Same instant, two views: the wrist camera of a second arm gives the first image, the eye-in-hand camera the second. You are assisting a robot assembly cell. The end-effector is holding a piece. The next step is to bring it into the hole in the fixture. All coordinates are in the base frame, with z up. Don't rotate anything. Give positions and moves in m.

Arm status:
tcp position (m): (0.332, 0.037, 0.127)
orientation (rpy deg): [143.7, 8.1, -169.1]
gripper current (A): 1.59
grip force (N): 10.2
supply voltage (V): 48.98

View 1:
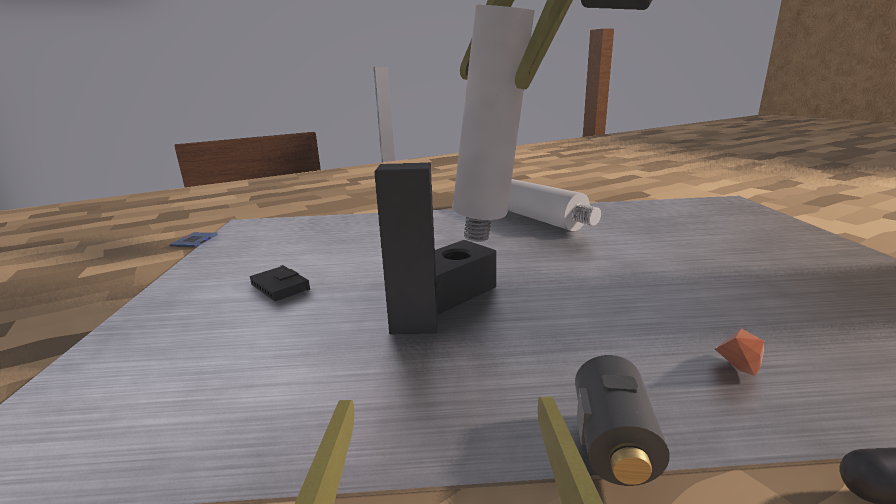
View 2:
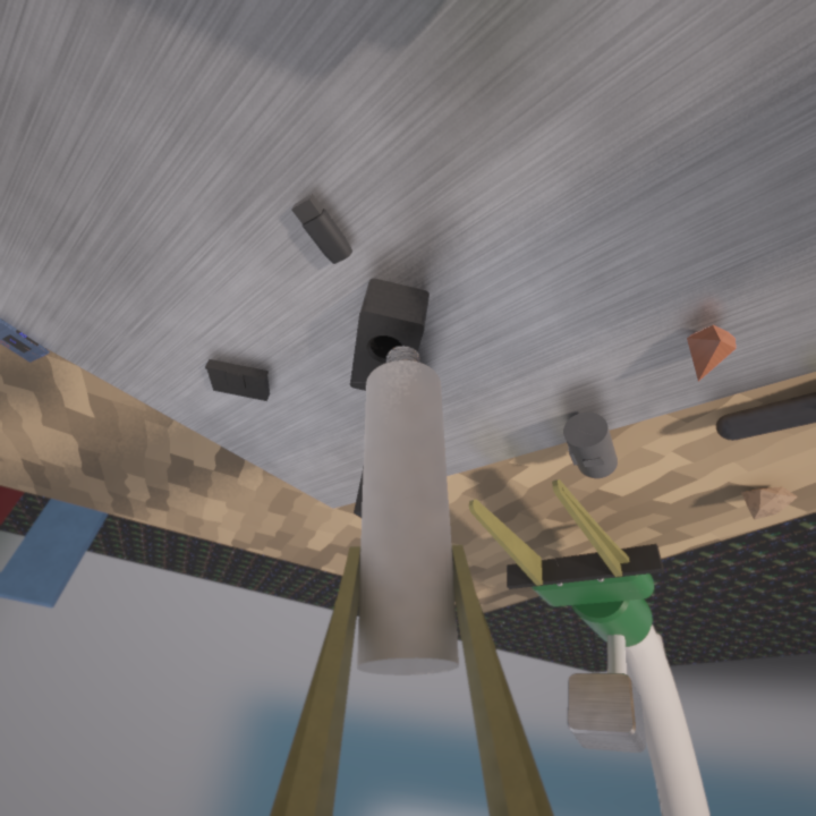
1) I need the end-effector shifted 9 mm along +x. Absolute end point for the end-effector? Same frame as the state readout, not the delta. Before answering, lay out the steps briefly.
Now at (0.332, 0.037, 0.127)
Move by (0.009, 0.000, 0.000)
x: 0.332 + 0.009 = 0.341
y: 0.037 + 0.000 = 0.037
z: 0.127 + 0.000 = 0.127
So: (0.341, 0.037, 0.127)
